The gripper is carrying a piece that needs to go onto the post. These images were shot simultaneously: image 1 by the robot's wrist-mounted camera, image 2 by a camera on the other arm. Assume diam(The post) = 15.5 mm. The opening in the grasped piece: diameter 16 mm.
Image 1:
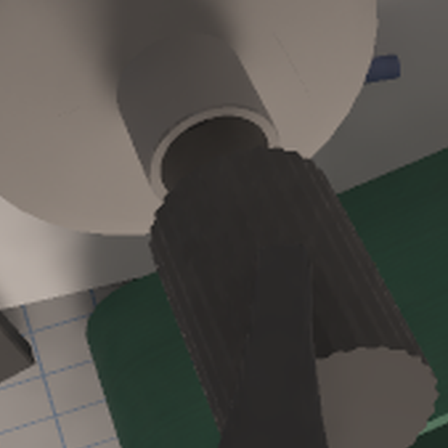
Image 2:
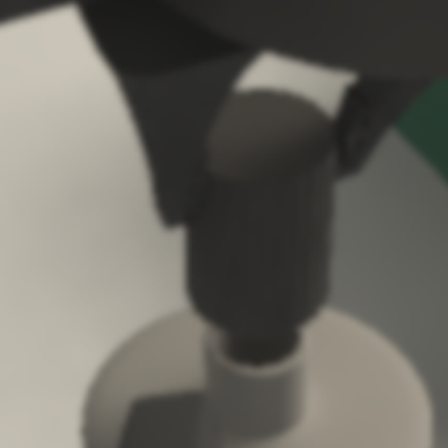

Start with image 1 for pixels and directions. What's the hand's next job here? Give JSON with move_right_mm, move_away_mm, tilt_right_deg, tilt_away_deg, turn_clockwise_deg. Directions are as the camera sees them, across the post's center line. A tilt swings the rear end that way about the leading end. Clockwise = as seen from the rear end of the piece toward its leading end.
{"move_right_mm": 0.2, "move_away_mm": 0.1, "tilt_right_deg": 0, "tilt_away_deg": 0, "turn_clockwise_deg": 0}
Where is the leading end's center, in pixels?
(241, 221)
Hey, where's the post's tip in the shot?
(215, 161)
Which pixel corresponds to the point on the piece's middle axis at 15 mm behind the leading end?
(288, 321)
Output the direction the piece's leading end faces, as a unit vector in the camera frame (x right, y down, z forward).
[-0.33, -0.62, 0.71]
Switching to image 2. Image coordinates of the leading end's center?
(257, 287)
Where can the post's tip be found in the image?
(257, 336)
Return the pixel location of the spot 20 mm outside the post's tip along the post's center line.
(258, 236)
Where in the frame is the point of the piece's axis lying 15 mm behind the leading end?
(258, 209)
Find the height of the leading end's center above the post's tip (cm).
1.02
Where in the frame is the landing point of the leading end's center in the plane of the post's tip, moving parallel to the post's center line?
(257, 337)
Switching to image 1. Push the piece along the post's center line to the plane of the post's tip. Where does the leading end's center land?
(213, 161)
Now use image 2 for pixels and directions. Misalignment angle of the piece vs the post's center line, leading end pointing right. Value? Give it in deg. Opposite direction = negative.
-0.2
